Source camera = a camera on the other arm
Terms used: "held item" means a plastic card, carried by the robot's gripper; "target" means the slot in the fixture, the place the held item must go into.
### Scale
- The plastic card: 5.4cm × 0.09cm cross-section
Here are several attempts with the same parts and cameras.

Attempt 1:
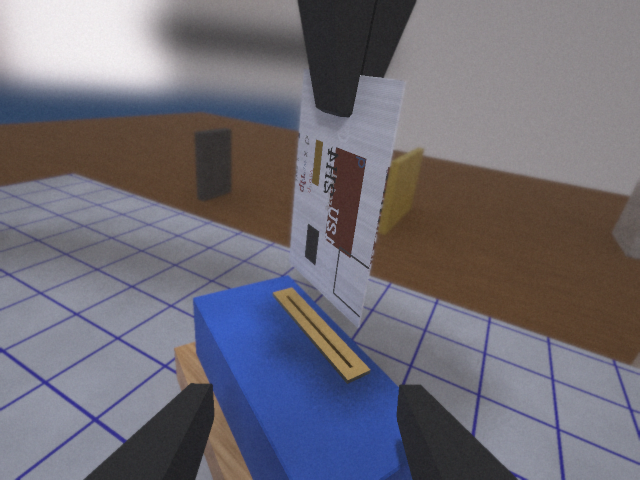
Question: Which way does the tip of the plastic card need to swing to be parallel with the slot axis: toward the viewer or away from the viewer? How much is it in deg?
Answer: 0.0°

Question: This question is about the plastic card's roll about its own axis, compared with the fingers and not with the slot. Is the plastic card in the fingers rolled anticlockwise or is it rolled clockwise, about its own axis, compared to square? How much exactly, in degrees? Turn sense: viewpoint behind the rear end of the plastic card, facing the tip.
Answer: 0.0°

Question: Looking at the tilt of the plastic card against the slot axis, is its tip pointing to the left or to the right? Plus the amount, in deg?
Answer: 0.0°

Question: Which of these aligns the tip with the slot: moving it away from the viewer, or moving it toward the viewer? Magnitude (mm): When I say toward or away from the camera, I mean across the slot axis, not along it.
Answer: 0 mm
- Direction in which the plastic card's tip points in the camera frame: [-0.10, 0.90, 0.43]

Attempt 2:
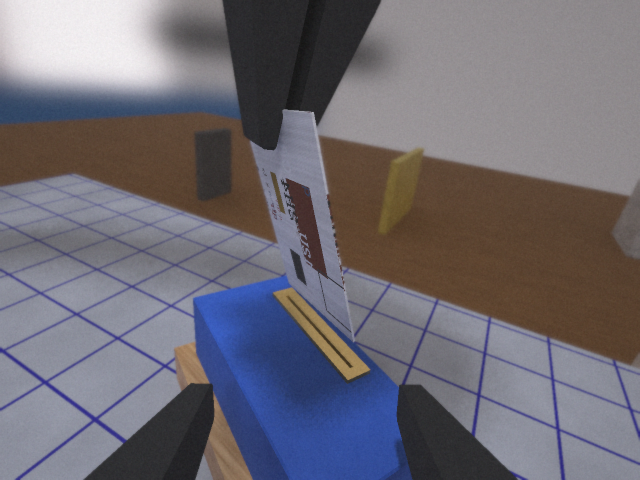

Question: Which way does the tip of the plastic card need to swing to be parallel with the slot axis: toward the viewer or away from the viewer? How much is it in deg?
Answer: 4.6° toward

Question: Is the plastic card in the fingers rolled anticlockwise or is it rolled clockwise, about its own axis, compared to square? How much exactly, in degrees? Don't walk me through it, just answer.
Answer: 2.5° clockwise

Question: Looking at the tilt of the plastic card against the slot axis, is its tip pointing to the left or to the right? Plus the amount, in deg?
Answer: 15.9° right

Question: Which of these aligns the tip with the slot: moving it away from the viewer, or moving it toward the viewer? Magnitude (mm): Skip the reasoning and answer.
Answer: 0 mm
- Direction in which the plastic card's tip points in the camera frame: [0.18, 0.86, 0.48]

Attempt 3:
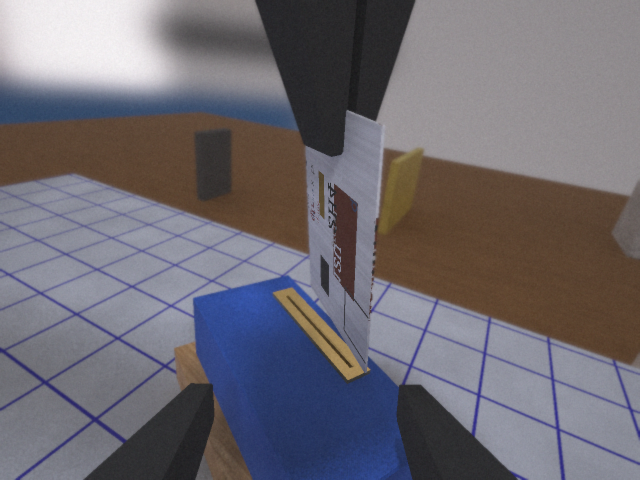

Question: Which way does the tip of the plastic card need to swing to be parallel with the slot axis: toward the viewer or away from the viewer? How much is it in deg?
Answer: 5.8° toward

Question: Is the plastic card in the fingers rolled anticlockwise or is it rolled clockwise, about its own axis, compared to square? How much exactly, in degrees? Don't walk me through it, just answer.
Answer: 10.9° clockwise

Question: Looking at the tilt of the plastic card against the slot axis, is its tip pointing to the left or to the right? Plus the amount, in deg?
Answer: 6.4° right

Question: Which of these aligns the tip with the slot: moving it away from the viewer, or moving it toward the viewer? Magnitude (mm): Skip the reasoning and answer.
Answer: 11 mm away
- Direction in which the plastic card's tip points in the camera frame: [0.02, 0.86, 0.51]

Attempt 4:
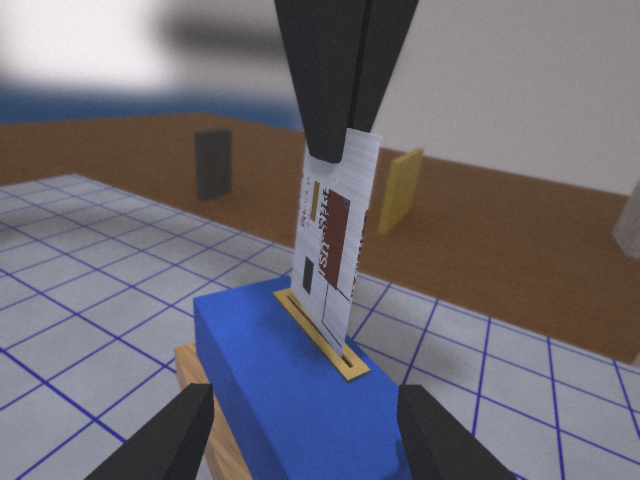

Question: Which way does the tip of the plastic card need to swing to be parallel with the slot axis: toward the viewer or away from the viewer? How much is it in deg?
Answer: 4.2° away

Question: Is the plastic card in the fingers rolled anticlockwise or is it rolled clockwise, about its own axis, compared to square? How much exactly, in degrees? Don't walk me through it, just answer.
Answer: 7.7° clockwise

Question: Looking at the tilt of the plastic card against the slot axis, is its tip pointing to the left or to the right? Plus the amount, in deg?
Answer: 0.8° left

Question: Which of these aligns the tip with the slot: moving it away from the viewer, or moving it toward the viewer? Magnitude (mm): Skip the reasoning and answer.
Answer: 2 mm toward
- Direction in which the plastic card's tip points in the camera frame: [-0.12, 0.92, 0.36]
